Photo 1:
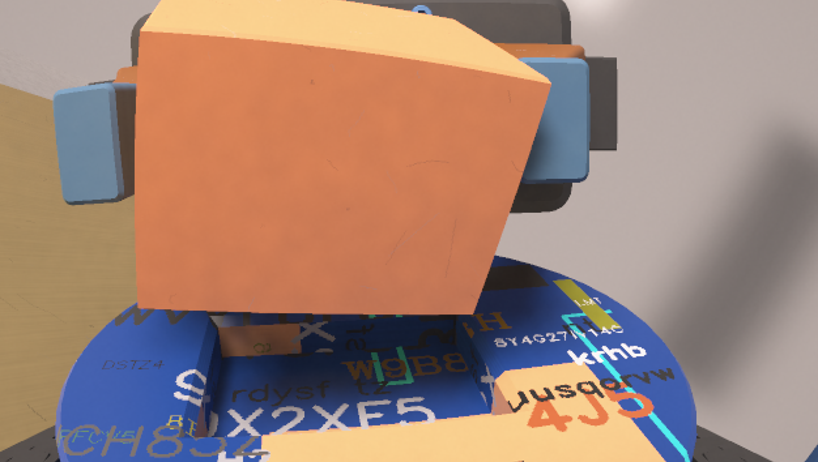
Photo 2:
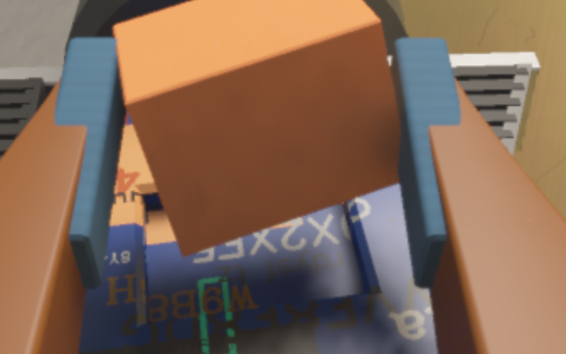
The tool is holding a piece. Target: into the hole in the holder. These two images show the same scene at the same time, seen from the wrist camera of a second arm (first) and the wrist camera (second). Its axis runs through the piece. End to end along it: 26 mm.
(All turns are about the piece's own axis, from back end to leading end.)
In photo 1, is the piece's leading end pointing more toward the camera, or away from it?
Away
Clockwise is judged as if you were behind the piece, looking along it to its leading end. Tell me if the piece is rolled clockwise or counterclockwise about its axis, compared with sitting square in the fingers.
Counterclockwise
